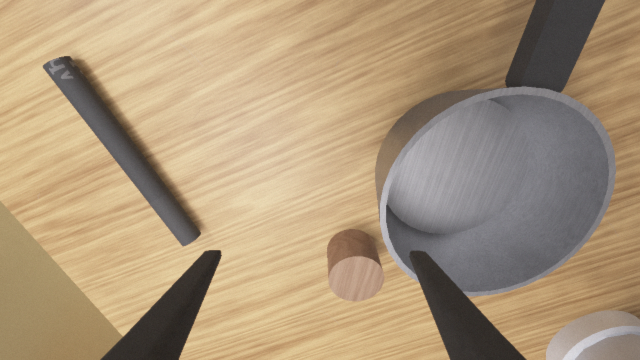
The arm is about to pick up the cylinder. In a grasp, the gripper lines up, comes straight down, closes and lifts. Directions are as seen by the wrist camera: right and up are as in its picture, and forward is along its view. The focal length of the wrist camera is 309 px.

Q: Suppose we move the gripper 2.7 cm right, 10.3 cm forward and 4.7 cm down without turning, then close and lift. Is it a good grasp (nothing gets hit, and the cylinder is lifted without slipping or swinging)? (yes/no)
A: yes
